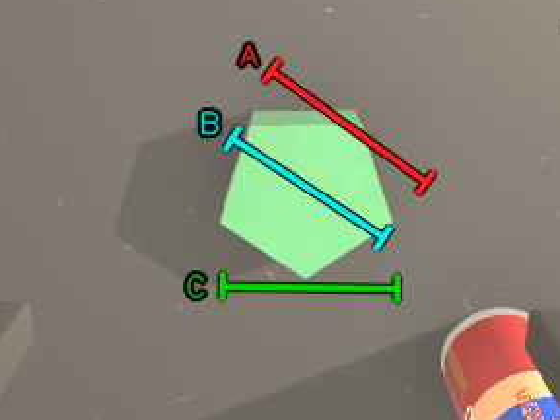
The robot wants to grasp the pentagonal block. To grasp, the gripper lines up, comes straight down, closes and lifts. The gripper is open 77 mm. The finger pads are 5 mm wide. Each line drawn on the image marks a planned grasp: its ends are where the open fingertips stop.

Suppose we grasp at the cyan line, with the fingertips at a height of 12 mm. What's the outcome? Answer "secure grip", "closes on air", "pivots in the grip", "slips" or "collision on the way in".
secure grip
